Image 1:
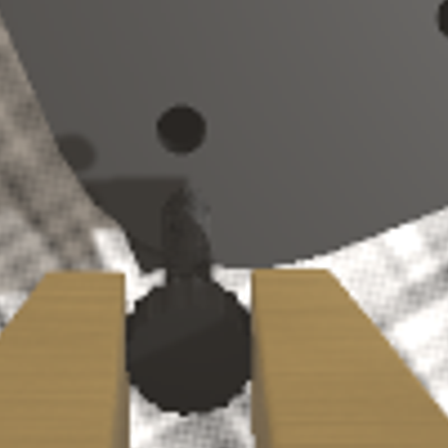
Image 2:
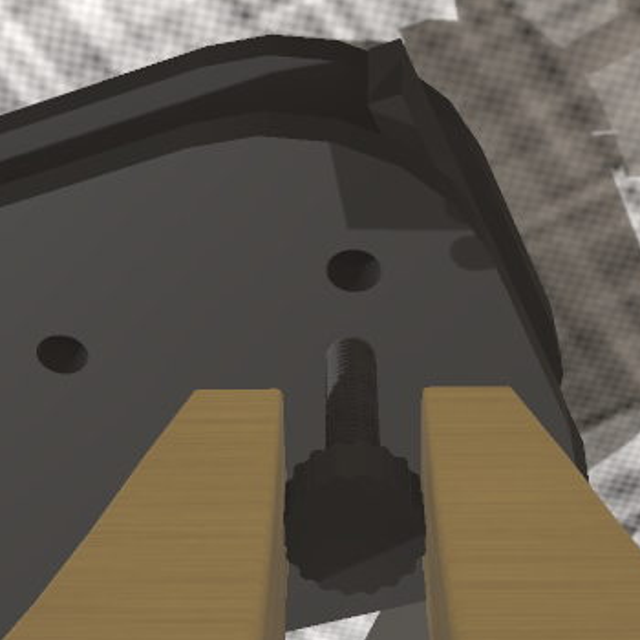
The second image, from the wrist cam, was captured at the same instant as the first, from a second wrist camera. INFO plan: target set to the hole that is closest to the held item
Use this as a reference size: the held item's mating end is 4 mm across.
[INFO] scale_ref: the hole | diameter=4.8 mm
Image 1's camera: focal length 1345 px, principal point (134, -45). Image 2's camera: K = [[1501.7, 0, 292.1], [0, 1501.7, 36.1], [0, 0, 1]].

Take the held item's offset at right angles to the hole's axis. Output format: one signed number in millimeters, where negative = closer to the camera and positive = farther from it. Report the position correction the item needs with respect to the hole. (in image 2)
2.9
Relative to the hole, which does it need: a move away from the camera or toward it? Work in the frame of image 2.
away
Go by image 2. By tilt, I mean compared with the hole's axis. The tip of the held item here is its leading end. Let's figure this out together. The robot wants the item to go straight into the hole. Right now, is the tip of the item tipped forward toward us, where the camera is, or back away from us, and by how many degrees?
Back away from us, 12 degrees.
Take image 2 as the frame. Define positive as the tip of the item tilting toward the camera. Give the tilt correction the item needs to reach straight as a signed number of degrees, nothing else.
12
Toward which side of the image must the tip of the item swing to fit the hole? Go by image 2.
Right
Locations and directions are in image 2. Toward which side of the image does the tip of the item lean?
Left
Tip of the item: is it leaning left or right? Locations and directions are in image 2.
Left.
